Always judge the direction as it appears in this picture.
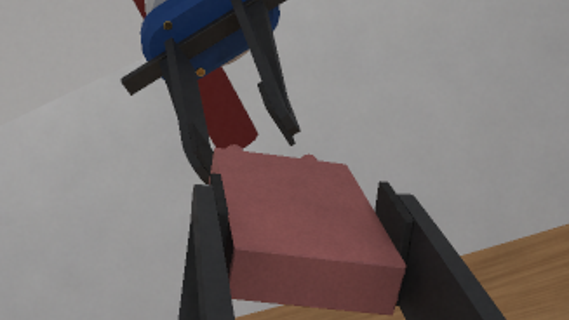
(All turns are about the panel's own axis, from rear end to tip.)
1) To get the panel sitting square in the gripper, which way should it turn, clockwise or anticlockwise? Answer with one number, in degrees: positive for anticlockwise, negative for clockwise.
5
